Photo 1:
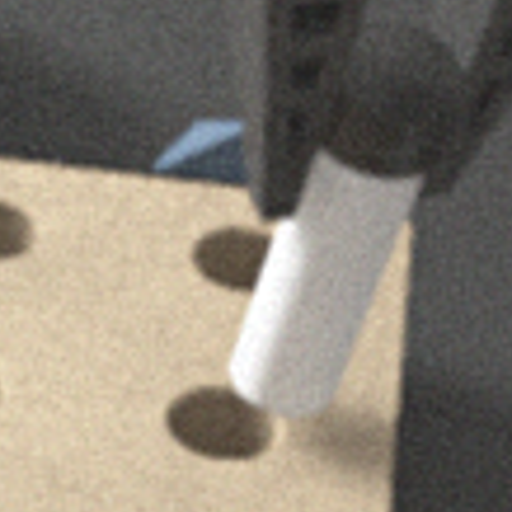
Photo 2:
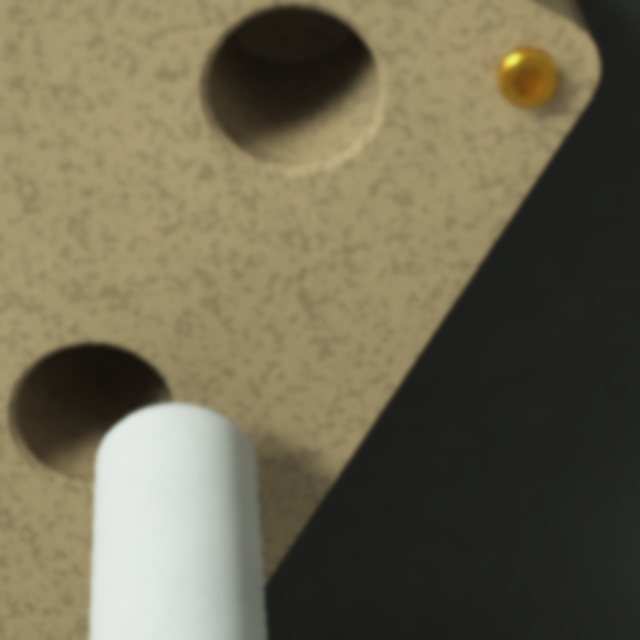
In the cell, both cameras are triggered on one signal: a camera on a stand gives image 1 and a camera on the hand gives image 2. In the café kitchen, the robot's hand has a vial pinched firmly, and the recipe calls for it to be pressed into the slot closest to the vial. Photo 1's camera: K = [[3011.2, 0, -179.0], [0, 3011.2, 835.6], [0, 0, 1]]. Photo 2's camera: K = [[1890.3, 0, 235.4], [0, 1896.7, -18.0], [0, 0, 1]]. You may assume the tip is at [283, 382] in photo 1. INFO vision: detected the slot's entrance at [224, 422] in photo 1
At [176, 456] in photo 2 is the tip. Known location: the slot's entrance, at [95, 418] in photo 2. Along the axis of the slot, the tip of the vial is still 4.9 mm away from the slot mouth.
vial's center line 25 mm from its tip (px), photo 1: [336, 238]
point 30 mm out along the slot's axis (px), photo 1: [254, 222]
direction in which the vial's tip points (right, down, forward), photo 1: [-0.13, 0.55, 0.83]
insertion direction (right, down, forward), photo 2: [0.01, -0.35, 0.94]
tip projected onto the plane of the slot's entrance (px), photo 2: [178, 422]
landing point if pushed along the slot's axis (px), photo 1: [277, 413]
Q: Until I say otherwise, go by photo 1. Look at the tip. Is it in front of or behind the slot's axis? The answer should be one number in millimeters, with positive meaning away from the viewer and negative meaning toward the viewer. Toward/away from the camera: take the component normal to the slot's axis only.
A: 3
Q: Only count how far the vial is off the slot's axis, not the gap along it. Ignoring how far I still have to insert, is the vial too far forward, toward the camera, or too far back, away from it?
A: It's too far back.
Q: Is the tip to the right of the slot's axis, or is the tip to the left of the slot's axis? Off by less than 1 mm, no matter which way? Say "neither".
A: right
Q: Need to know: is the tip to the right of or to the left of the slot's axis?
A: right
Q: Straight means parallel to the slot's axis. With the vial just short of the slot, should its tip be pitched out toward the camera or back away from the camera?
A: Out toward the camera
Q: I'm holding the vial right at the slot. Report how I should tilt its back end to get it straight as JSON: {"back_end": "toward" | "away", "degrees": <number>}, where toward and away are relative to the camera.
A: {"back_end": "away", "degrees": 8}
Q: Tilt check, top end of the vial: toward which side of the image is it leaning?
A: Right
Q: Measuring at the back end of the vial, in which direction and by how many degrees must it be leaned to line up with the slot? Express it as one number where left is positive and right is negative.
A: +8°
